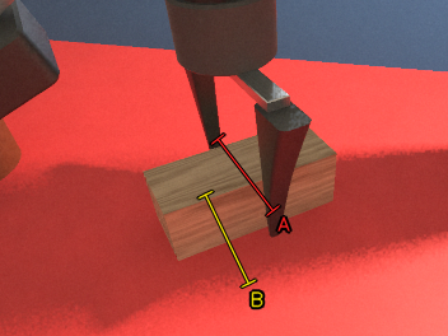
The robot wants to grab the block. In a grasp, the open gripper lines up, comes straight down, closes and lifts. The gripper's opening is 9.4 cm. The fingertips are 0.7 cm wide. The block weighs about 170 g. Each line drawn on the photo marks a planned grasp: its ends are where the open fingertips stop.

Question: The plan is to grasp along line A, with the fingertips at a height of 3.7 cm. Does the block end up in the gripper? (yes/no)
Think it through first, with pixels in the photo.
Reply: Open fingertips: [217, 139] and [272, 210]
Way in: clear.
The fingers overlap it by 0.8 cm from their tips.
Width at the pads: 4.9 cm
Once gripped, the pads press on it head-on.
Weight: about 170 g
Center of mass: [243, 187], 0.3 cm horizontally from the middle of where it's gripped
The pads can hold that.
Answer: yes
